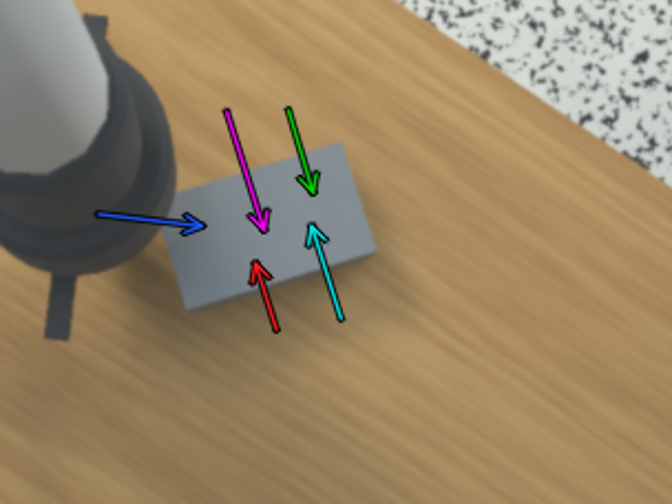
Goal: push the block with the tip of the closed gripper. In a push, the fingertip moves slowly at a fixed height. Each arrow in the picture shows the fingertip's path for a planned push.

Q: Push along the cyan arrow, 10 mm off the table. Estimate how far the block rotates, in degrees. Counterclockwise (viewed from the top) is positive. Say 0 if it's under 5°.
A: 29
